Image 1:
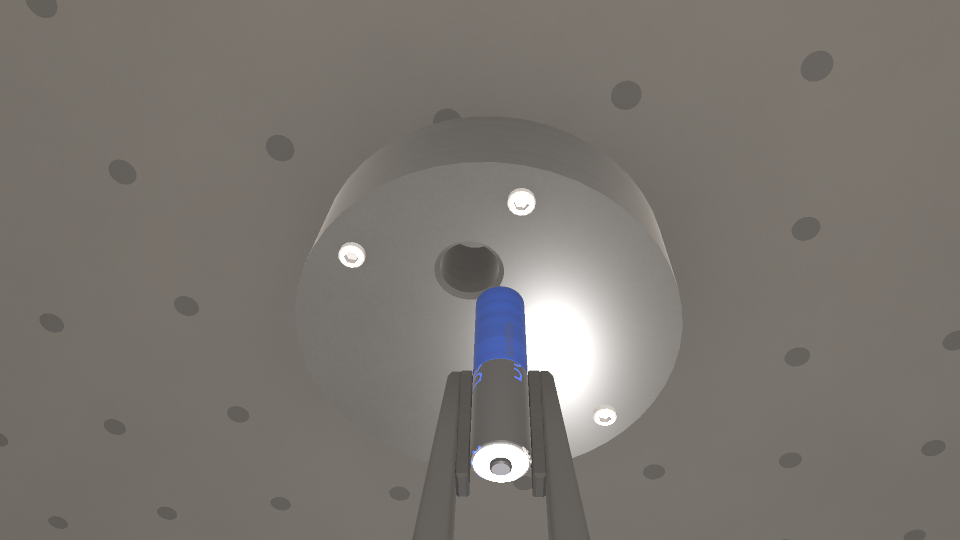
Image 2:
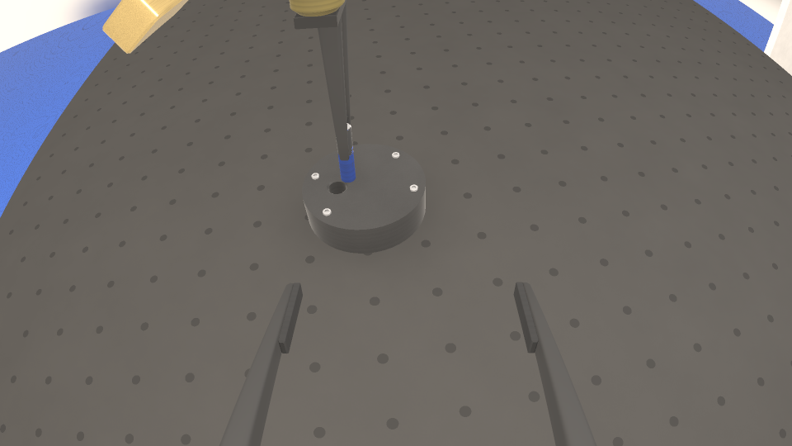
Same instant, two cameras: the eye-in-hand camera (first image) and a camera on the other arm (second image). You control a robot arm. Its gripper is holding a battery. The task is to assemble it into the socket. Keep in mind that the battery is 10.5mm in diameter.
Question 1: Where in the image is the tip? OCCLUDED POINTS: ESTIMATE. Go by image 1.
[500, 304]

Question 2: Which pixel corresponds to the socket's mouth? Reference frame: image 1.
[469, 271]

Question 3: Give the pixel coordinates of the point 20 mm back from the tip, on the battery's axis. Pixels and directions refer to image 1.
[500, 366]

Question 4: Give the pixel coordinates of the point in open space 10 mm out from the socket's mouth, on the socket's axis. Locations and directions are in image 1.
[466, 297]

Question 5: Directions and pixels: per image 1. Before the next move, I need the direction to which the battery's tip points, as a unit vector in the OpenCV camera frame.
[0.02, -0.57, 0.82]

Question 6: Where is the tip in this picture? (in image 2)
[348, 178]

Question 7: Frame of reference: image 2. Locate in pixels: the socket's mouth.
[337, 186]

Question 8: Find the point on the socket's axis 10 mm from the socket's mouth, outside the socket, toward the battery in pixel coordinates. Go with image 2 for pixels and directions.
[335, 176]

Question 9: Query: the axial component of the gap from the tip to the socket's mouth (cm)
0.2

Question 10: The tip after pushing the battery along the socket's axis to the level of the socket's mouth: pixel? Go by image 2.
[348, 179]

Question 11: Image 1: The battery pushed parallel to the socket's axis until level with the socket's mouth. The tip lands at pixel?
[500, 300]

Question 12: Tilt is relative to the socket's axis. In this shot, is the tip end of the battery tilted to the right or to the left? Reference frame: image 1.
It's tilted to the left.

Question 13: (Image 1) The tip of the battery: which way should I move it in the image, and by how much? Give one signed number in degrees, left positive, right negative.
-2°

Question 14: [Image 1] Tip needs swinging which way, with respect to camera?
Away from the camera.

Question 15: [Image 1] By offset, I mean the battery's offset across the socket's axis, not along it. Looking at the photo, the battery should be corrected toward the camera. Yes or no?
Yes

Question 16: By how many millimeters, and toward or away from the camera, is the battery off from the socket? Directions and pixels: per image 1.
7 mm away from the camera.
